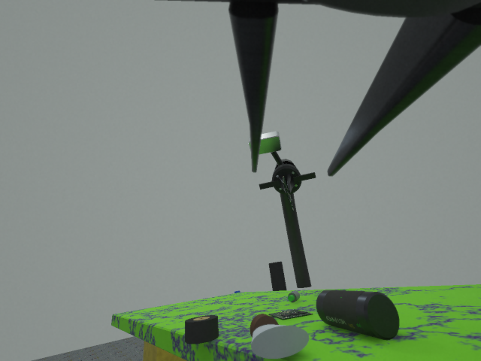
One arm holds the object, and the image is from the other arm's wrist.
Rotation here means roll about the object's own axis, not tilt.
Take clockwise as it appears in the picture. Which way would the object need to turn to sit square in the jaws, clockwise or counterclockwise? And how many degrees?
clockwise, 6°

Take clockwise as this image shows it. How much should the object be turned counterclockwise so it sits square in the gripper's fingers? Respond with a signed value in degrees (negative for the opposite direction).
-6
